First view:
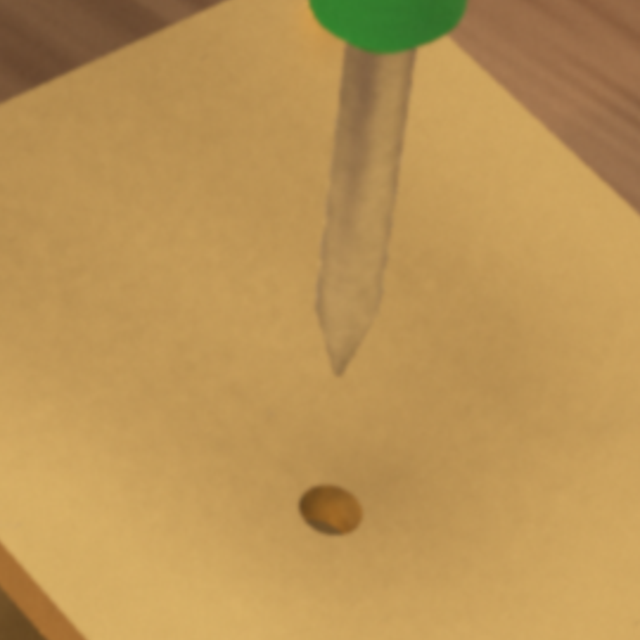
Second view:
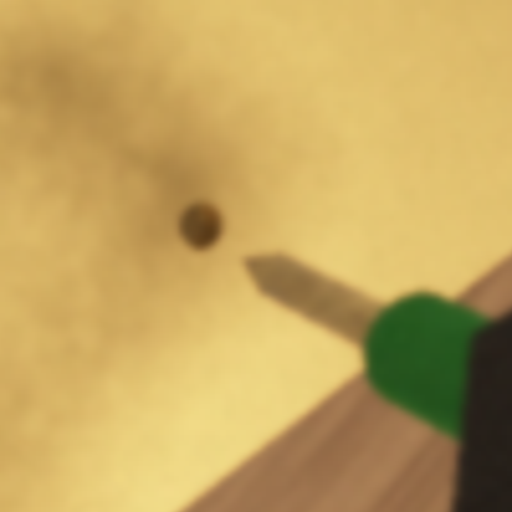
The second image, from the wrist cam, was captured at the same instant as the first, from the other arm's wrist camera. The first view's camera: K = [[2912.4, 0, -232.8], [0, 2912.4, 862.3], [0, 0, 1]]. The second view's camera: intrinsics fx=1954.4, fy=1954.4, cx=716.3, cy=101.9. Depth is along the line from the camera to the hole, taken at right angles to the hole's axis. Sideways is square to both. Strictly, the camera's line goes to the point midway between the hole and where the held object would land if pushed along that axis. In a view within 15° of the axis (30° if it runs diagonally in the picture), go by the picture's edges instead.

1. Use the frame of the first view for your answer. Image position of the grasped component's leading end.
[338, 373]
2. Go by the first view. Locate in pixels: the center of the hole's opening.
[330, 510]
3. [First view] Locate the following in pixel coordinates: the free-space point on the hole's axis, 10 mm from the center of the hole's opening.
[365, 421]
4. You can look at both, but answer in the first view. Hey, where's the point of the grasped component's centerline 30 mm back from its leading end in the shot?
[383, 28]
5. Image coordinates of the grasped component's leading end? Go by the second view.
[245, 259]
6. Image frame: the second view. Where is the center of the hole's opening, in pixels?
[201, 226]
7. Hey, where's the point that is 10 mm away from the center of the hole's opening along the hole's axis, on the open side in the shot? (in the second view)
[250, 232]
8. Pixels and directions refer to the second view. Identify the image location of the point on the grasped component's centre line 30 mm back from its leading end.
[401, 340]
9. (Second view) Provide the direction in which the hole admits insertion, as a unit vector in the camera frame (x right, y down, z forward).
[-0.66, -0.01, 0.75]
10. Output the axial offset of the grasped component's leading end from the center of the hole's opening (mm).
12.8 mm
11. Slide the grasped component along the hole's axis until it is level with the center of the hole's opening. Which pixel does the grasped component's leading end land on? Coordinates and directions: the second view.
[182, 251]
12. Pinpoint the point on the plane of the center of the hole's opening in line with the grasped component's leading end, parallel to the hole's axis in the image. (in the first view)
[295, 489]
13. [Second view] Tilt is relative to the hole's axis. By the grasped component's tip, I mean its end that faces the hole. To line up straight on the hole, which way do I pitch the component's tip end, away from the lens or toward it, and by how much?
Toward the lens, 2°
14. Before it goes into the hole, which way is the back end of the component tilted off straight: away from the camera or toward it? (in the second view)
The back end is tilted 2° toward the camera.
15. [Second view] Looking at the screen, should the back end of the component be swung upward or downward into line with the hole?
upward
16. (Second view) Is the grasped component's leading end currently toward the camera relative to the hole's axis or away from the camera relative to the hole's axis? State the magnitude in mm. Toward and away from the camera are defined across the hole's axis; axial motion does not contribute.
Toward, 1.6 mm
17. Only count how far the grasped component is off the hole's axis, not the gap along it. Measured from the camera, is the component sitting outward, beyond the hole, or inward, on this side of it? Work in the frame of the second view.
Inward
